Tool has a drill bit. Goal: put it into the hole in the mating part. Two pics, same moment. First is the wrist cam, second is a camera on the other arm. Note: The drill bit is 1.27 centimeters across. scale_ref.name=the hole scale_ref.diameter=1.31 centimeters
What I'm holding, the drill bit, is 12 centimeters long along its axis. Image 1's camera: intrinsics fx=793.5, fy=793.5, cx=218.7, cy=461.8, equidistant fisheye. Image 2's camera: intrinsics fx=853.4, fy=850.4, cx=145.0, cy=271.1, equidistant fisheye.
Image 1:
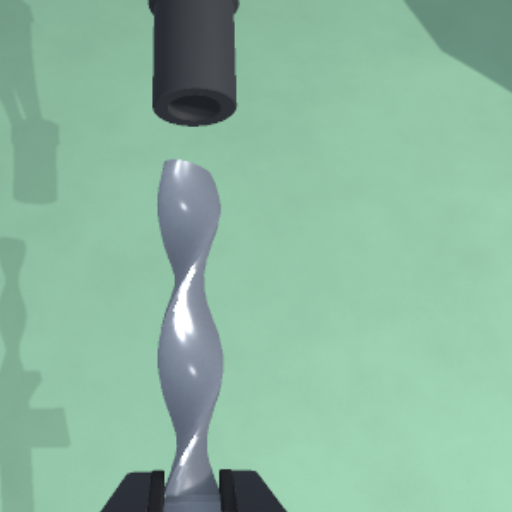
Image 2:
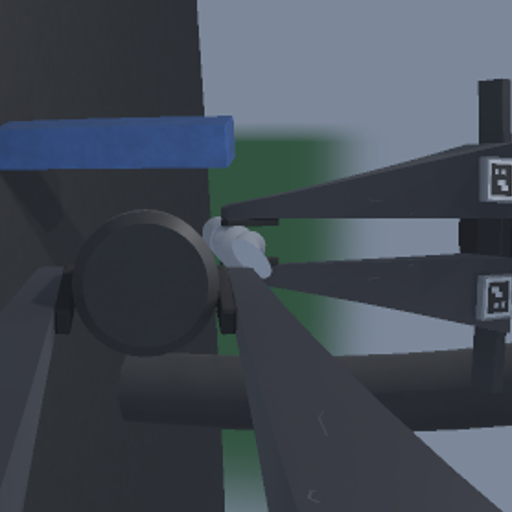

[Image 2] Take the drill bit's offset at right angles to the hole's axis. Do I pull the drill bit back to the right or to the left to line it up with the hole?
left
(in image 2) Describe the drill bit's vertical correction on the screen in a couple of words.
Move it up
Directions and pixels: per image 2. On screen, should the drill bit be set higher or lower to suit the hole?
higher
